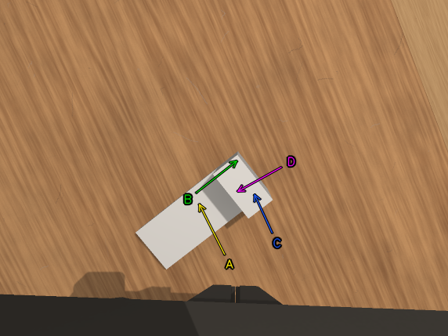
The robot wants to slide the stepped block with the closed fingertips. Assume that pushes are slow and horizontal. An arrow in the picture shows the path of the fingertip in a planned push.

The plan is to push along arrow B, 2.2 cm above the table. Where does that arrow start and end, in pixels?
From [196, 192] to [236, 161]

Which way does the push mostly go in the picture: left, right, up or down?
right

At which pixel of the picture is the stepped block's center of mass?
[217, 200]

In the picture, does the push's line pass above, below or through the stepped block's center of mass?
Above it

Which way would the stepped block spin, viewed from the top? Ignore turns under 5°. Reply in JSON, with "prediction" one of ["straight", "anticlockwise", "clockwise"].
{"prediction": "clockwise"}
